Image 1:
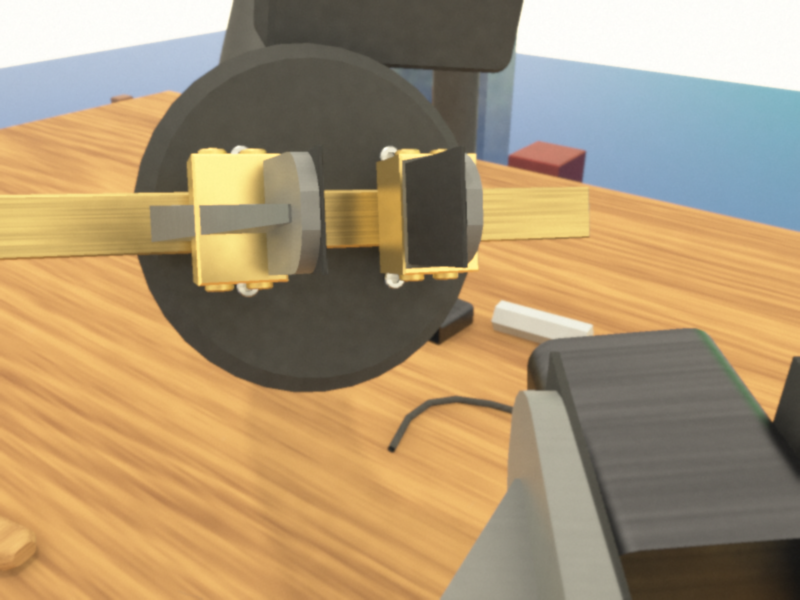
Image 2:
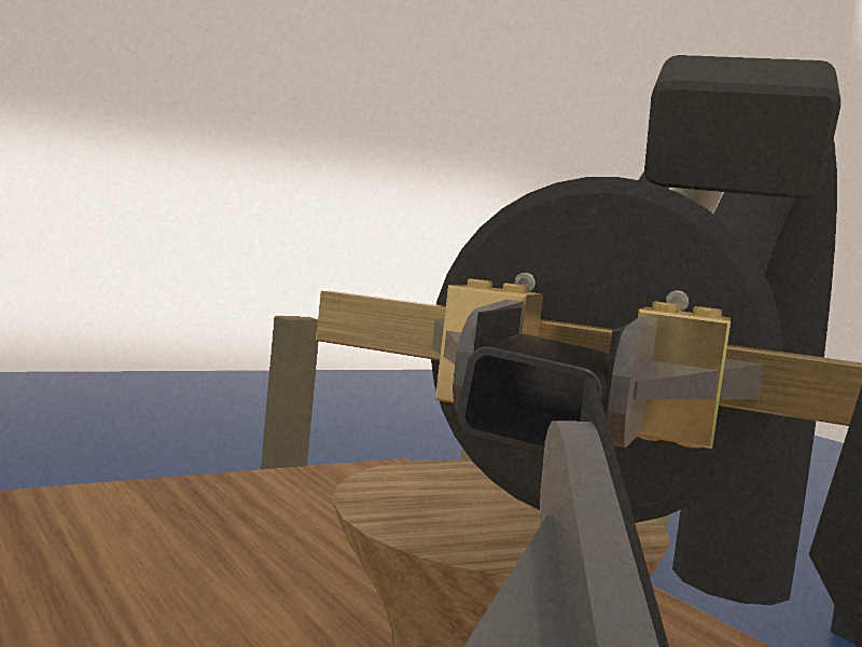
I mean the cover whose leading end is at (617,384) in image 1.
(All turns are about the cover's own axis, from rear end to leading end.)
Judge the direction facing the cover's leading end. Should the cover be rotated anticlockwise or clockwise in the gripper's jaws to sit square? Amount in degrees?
Anticlockwise, 5°
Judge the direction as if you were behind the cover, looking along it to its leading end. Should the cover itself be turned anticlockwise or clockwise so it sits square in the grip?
Clockwise
